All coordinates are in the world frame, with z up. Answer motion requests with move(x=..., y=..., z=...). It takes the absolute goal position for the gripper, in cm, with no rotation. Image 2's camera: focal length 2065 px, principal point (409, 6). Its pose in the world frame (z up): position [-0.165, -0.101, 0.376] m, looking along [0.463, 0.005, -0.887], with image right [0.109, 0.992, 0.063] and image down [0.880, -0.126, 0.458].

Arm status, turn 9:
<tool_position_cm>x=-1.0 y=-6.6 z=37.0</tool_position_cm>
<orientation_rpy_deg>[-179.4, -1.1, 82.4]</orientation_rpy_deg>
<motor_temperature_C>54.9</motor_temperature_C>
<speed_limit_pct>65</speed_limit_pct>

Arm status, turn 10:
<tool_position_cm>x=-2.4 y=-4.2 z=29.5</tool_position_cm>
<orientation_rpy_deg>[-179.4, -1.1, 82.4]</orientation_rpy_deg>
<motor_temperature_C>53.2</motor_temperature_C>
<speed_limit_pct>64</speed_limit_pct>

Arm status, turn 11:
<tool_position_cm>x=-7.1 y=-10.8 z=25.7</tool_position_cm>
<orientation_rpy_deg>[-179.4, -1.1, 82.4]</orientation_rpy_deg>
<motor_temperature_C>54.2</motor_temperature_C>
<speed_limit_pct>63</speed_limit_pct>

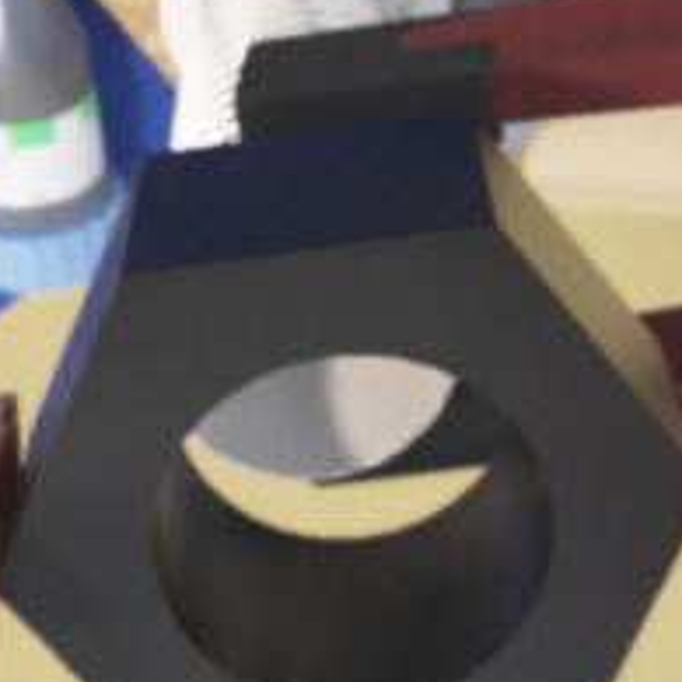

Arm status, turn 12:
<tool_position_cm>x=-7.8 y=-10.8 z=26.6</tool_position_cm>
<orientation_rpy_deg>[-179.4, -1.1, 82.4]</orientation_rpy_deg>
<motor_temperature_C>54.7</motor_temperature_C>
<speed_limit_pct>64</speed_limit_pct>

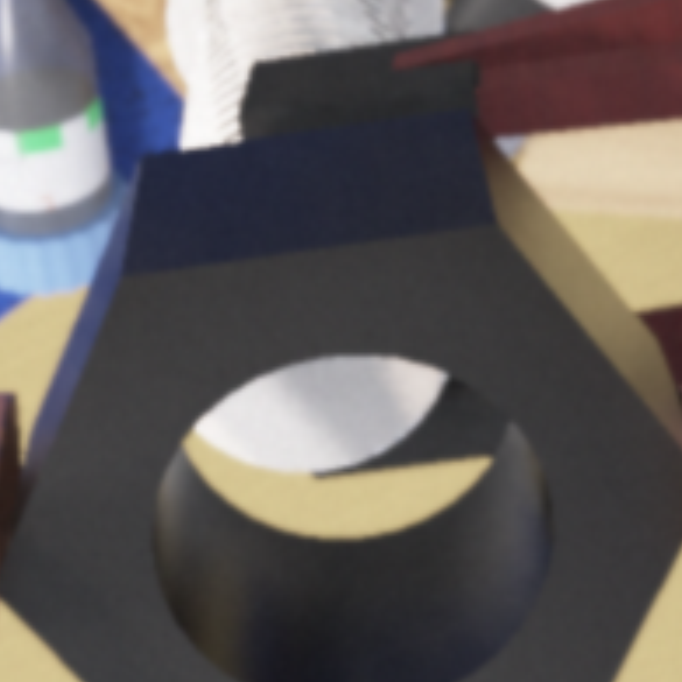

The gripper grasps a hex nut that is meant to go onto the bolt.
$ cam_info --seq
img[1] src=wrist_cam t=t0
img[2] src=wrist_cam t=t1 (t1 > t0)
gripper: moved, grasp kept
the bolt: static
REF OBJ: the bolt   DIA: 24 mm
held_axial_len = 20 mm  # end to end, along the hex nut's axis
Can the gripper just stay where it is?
move(x=-7.8, y=-10.8, z=26.6)
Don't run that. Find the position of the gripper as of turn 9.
x=-1.0 y=-6.6 z=37.0
